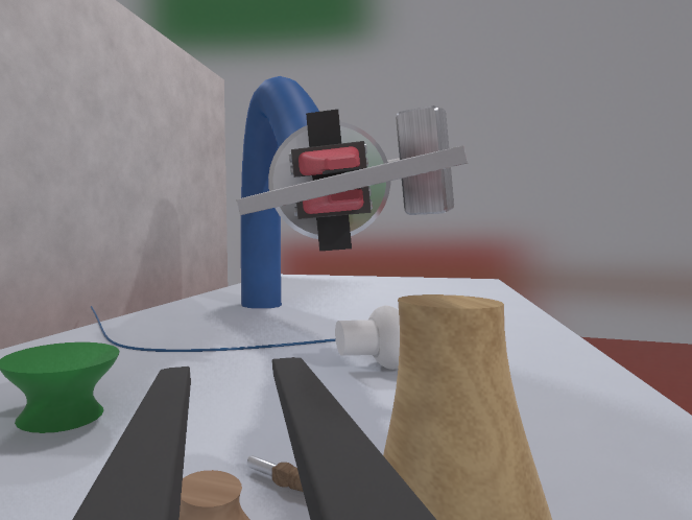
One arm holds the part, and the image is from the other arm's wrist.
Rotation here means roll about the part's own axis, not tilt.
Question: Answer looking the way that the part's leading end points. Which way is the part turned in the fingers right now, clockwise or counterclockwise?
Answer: Clockwise

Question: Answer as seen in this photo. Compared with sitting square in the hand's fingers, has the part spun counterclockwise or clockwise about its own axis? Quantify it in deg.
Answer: 8 degrees counterclockwise

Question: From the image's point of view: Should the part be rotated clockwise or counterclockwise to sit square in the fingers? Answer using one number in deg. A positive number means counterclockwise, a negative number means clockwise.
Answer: -8

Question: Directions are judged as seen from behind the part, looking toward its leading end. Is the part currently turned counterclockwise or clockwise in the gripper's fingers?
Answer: Clockwise
